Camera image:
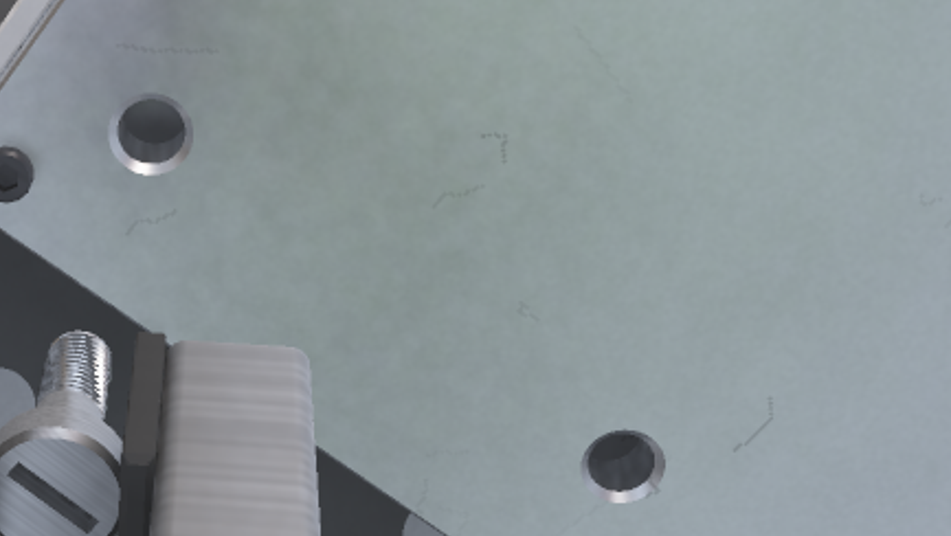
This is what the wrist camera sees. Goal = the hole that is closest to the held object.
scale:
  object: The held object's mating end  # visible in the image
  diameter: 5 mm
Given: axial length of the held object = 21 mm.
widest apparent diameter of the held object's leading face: 65 px
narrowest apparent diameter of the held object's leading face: 59 px
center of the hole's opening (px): (150, 134)

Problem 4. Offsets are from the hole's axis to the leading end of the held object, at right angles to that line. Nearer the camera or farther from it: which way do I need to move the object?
Nearer the camera.
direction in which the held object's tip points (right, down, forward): [0.10, -0.35, 0.93]
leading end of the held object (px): (79, 359)
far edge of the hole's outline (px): (144, 166)
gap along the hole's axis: 40 mm

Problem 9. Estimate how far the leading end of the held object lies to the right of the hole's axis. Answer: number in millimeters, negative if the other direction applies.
-2

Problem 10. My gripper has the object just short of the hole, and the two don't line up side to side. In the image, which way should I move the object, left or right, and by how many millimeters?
Right, 2 mm
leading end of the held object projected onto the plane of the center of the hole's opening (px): (117, 184)
